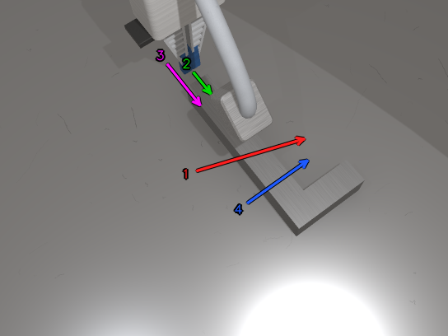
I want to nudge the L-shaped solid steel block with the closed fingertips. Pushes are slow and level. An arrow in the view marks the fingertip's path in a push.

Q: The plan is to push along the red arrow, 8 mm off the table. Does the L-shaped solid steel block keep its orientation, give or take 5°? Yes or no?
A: No
